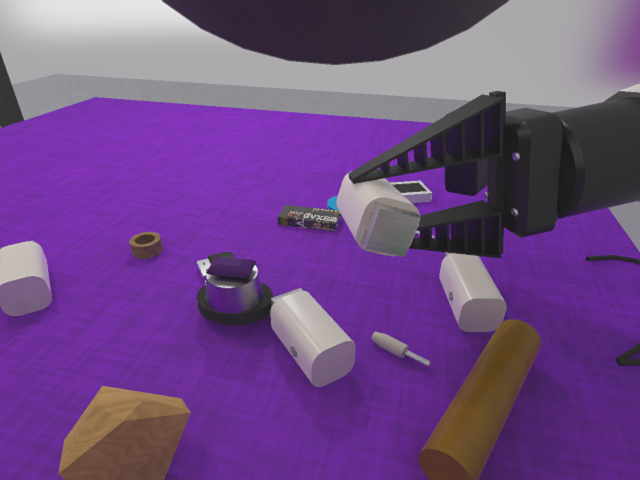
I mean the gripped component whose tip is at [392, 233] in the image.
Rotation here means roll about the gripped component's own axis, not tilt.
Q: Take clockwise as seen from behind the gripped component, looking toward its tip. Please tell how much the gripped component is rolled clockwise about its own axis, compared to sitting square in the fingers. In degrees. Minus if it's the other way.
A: -26
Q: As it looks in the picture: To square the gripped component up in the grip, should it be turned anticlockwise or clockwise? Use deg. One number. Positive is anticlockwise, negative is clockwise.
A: 26
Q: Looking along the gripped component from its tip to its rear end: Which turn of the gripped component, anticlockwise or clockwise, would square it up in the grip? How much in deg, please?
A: anticlockwise, 26°
